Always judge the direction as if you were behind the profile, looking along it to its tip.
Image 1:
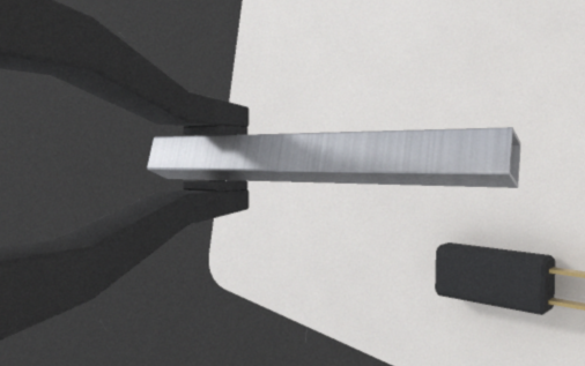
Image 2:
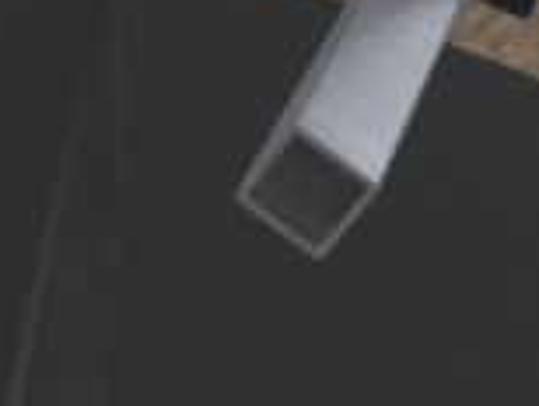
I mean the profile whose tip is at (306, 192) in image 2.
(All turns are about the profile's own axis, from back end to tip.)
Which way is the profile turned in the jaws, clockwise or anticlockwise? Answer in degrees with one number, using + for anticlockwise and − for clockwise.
18

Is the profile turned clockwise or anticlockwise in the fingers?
Anticlockwise
